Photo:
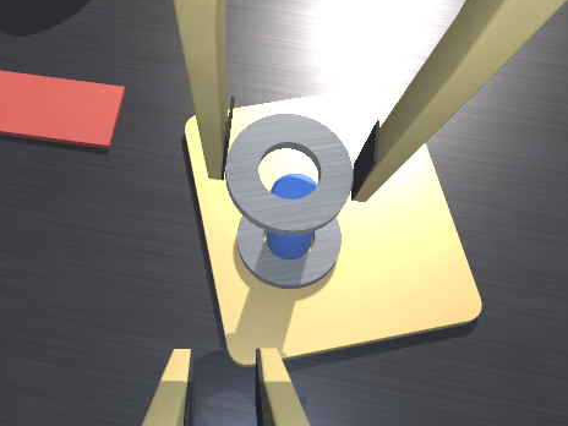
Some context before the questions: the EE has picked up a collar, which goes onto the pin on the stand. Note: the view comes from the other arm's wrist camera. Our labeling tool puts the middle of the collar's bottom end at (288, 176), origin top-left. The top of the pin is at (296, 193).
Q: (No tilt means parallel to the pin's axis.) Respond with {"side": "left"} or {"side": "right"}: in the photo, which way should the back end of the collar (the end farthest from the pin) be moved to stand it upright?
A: {"side": "left"}
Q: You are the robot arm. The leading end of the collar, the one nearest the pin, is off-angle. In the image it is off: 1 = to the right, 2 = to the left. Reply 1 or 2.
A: 2
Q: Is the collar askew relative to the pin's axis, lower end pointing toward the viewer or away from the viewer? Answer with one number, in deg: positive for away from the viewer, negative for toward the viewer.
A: +4
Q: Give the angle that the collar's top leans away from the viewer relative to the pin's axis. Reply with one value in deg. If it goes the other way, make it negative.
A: -4
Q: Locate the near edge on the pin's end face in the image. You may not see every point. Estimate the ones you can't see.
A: (293, 212)
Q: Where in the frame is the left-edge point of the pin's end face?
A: (275, 190)
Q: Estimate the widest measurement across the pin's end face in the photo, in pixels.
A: 42 px
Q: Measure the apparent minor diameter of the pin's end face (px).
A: 37 px
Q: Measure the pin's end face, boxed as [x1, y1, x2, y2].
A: [275, 174, 317, 212]
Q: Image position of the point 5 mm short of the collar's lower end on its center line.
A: (289, 170)
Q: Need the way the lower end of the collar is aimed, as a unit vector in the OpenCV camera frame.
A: [-0.09, 0.30, 0.95]
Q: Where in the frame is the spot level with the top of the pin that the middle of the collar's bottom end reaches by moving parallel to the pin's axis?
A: (286, 192)
